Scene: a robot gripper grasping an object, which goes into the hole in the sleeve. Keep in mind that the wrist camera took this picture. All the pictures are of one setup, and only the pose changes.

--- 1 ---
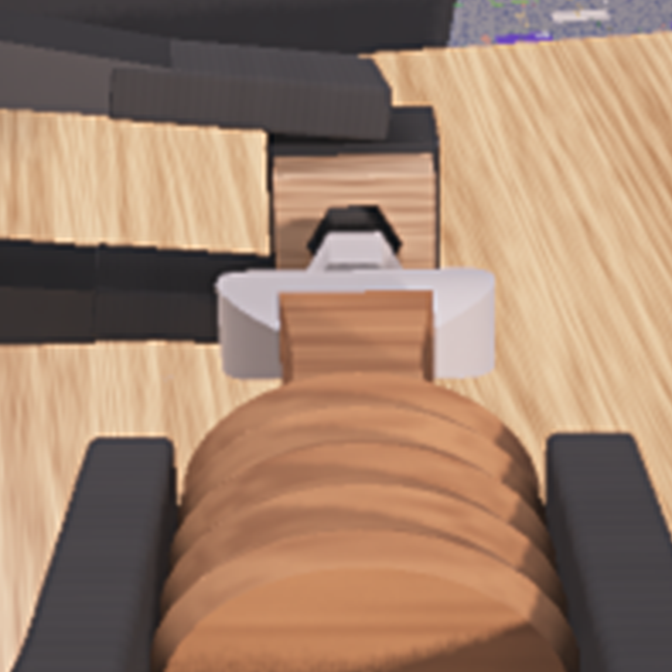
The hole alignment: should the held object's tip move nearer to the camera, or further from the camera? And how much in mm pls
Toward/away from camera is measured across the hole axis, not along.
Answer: 0.0 mm
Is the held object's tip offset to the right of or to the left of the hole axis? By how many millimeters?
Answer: 0.0 mm
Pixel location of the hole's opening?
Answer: (354, 245)
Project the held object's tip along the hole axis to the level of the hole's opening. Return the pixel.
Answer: (354, 245)

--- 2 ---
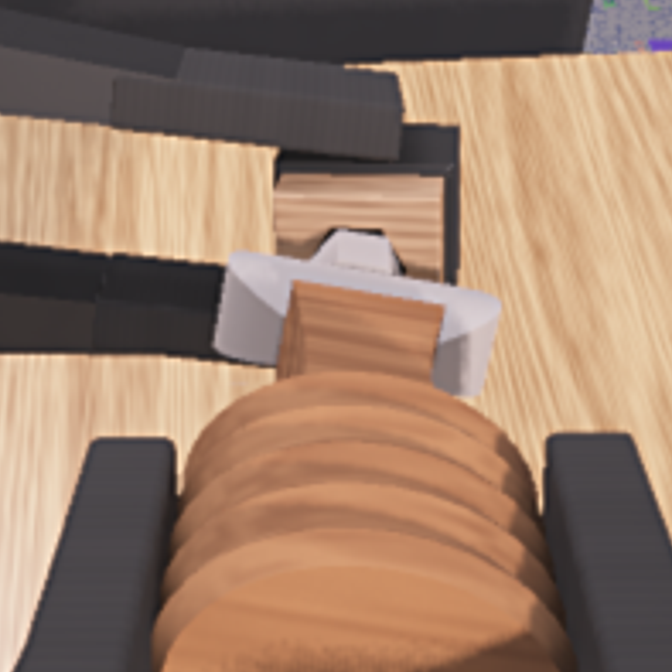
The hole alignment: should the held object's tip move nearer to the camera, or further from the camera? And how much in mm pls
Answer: Nearer, 0.1 mm
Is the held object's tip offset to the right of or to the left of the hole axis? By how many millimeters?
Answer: Left, 0.1 mm
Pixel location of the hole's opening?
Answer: (356, 268)
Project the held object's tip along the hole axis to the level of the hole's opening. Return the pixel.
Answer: (356, 269)

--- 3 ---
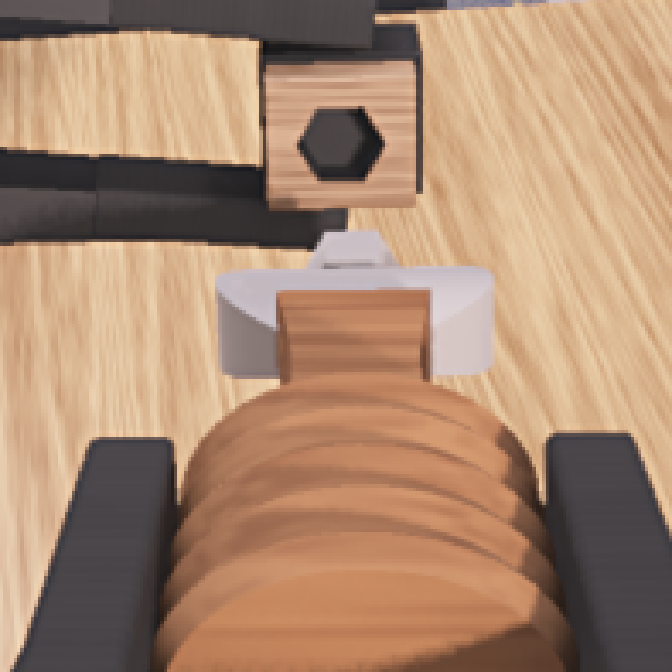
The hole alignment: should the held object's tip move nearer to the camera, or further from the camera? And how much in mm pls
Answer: Nearer, 9.2 mm
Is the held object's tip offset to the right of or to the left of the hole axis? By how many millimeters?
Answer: Right, 1.5 mm
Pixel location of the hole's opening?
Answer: (341, 145)
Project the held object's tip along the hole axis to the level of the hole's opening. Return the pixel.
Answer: (351, 200)

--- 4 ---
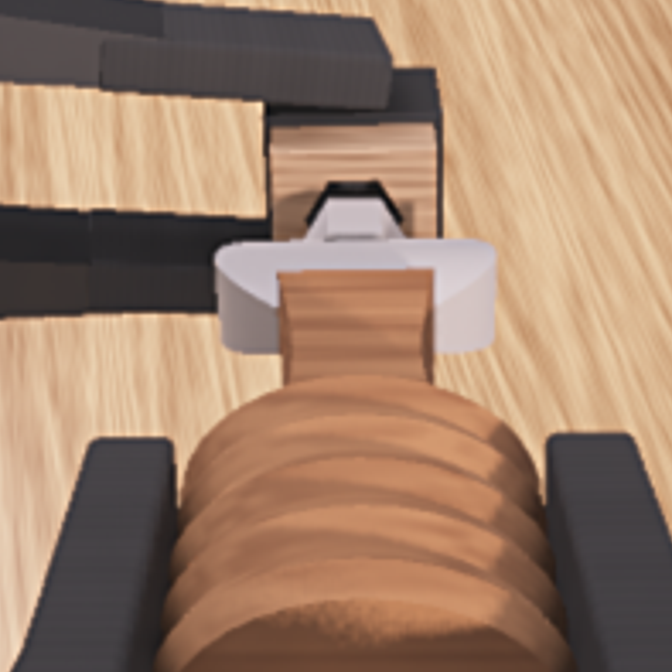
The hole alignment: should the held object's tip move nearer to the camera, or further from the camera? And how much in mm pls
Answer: 0.0 mm
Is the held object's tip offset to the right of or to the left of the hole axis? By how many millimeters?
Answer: 0.0 mm
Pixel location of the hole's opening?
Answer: (354, 219)
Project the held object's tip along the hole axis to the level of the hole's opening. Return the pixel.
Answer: (354, 219)

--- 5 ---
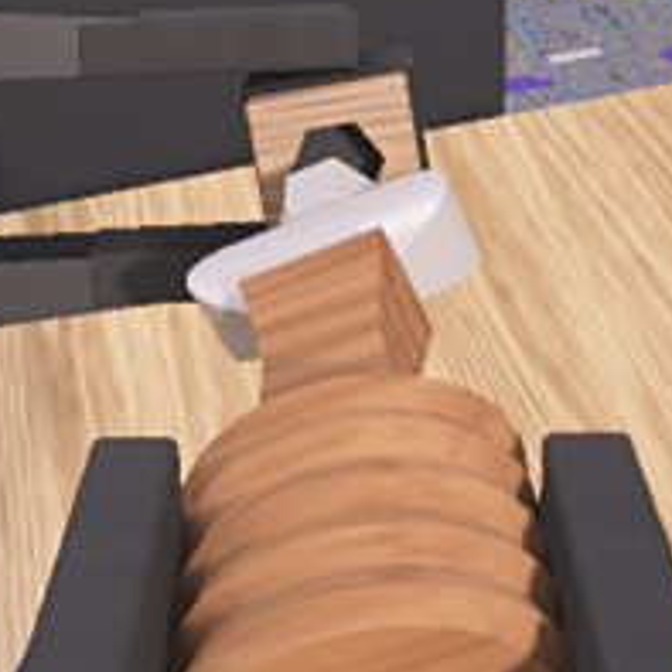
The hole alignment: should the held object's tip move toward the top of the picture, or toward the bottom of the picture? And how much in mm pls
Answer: Up, 2.2 mm
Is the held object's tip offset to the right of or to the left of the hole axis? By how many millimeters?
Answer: Left, 1.0 mm
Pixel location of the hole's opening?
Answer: (337, 166)
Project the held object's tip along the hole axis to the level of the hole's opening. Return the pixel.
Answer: (330, 181)

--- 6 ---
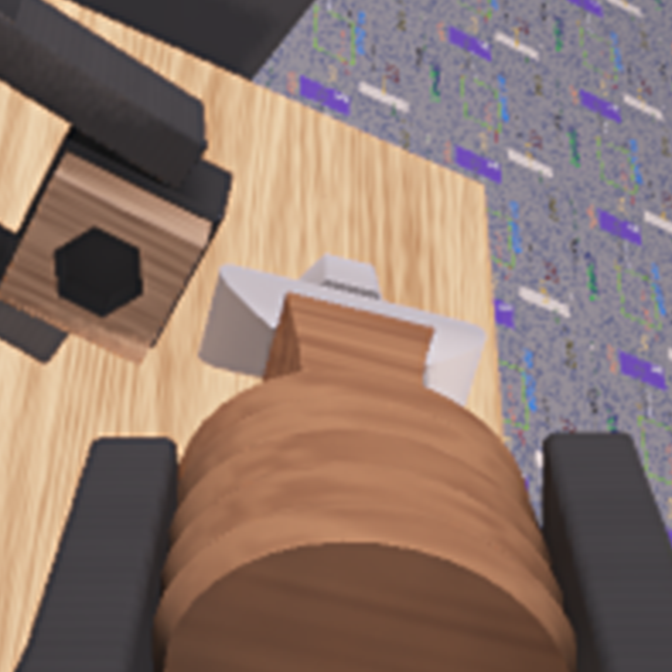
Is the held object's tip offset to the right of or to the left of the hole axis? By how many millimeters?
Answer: Right, 33.6 mm
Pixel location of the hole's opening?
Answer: (98, 272)
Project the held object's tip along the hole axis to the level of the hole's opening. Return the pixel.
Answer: (337, 294)

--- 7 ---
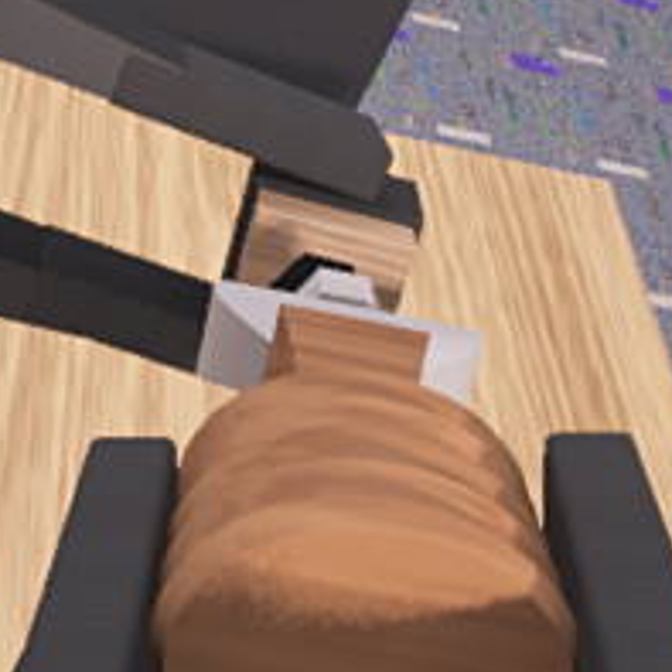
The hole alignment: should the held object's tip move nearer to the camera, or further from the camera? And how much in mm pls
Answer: Nearer, 0.9 mm
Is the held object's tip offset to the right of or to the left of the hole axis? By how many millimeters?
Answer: Right, 2.5 mm
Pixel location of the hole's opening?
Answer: (317, 297)
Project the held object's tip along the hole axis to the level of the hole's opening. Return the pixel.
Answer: (335, 303)

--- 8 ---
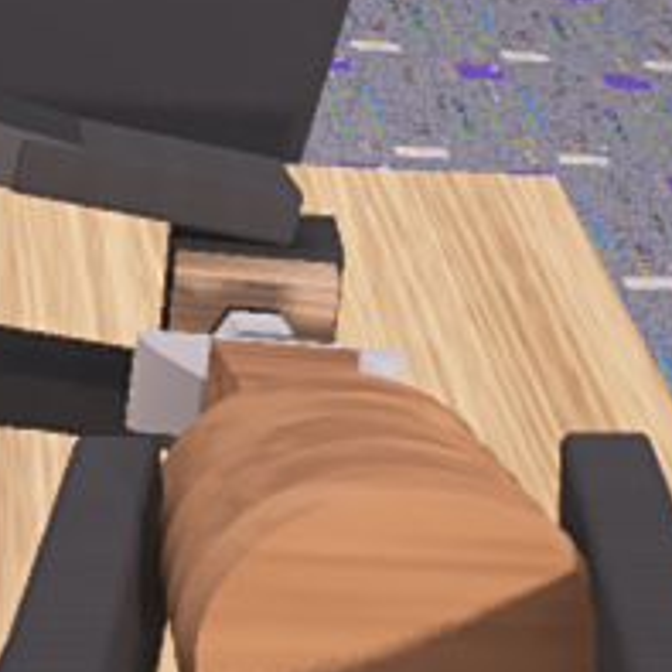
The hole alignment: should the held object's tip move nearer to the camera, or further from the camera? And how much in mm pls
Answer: Nearer, 0.1 mm
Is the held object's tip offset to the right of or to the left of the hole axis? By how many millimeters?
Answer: 0.0 mm
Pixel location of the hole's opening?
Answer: (250, 349)
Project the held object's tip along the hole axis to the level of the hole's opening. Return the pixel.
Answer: (250, 349)
